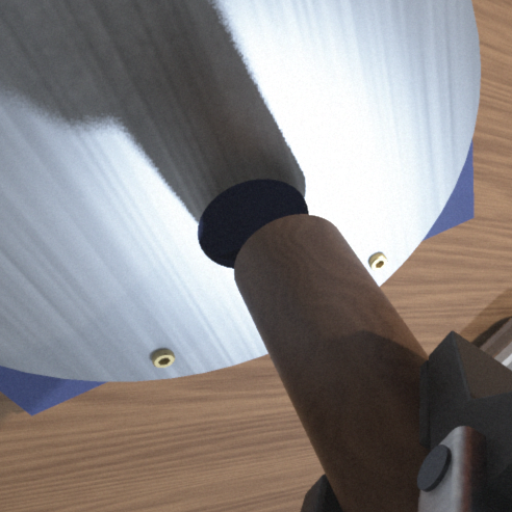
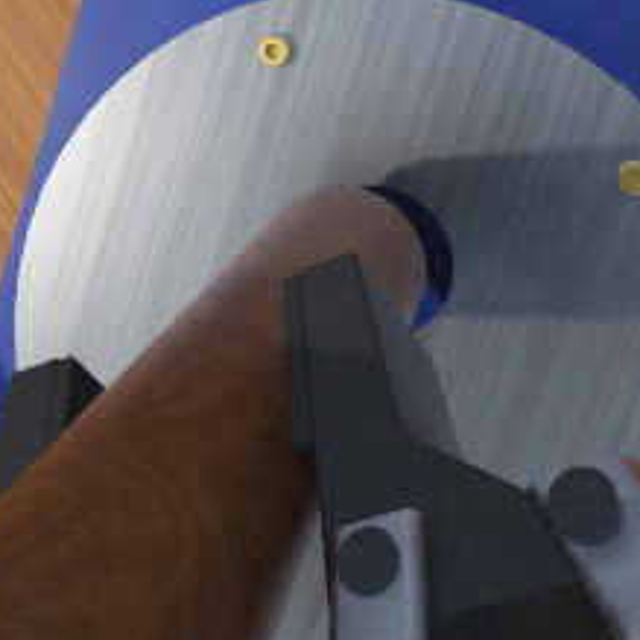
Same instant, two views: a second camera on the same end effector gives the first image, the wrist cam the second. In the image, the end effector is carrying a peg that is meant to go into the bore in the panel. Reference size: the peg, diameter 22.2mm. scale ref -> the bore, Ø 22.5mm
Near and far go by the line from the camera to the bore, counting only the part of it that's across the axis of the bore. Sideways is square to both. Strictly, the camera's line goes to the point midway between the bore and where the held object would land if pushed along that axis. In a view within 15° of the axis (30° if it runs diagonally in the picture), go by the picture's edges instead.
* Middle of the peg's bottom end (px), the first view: (291, 262)
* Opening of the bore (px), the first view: (255, 226)
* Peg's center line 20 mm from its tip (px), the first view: (332, 332)
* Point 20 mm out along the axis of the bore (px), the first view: (290, 293)
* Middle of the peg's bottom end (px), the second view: (344, 265)
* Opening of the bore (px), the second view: (374, 262)
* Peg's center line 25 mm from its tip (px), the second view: (297, 334)
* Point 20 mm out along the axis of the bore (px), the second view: (349, 306)
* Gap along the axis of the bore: 0.0113 m
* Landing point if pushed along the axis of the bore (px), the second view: (358, 243)
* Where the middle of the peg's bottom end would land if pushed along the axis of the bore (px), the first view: (272, 227)
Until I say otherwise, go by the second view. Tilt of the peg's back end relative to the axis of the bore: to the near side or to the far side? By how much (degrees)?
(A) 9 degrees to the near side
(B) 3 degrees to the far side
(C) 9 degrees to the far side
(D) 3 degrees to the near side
B
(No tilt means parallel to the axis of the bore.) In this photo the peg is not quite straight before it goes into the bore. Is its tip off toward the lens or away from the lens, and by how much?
Toward the lens, 3°
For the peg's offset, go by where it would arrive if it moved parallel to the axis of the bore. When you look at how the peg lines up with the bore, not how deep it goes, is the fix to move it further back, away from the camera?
Yes
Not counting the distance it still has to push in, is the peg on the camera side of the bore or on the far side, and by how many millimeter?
On the camera side, 1.1 mm.
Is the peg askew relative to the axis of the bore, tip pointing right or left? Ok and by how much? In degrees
0 degrees
